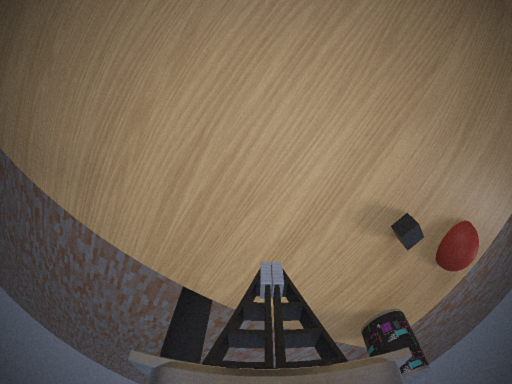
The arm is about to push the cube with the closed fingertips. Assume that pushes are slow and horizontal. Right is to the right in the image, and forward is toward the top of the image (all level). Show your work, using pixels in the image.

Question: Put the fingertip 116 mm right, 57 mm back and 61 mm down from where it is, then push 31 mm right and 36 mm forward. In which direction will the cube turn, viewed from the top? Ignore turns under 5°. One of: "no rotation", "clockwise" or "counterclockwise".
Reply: Center of mass: [407, 231]
Path: [371, 264] to [404, 235]
Looking along the push, its line passes 7 mm right of the center of mass.
Pushing on the right turns it counterclockwise.
Answer: counterclockwise
